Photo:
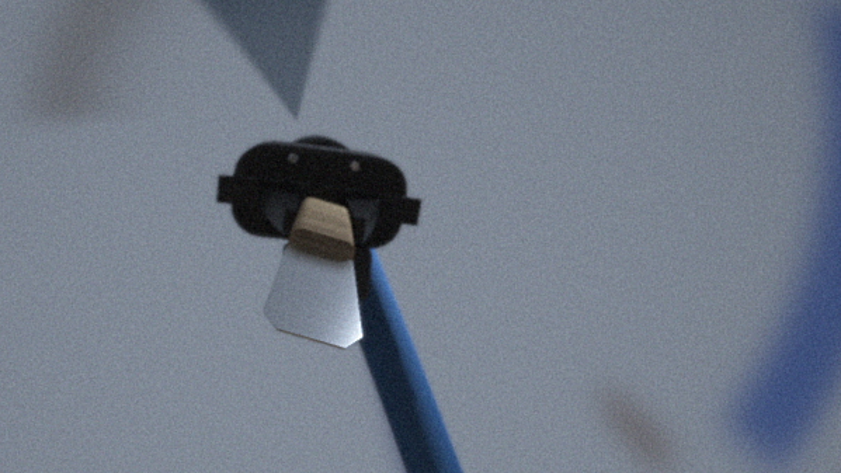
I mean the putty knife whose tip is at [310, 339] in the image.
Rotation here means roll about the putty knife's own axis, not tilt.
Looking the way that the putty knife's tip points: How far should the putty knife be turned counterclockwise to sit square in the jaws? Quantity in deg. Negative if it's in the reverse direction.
-10
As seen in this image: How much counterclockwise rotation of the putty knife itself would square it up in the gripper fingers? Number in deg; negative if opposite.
10
